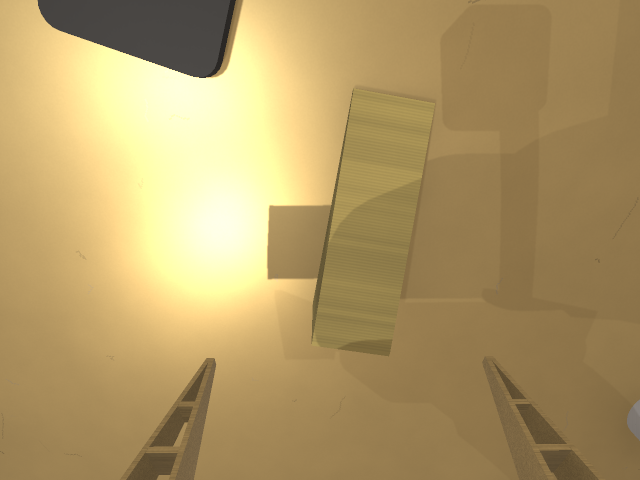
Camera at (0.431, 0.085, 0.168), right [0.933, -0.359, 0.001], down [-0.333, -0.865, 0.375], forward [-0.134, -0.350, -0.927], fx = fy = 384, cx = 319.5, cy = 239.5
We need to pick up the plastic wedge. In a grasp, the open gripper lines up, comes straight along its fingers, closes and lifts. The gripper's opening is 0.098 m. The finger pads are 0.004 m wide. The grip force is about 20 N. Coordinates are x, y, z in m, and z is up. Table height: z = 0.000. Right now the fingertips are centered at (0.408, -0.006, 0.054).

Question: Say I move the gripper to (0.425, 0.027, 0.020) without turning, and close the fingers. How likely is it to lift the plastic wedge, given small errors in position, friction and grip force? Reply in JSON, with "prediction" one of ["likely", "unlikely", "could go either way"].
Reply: {"prediction": "could go either way"}

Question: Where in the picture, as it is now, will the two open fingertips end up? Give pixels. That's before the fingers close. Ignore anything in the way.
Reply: (238, 233) and (476, 231)

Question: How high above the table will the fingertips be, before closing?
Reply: 0.020 m

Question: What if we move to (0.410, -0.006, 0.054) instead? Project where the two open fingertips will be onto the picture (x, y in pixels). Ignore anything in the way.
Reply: (221, 359) and (490, 357)

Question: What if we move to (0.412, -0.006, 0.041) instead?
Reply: (233, 336) and (481, 334)
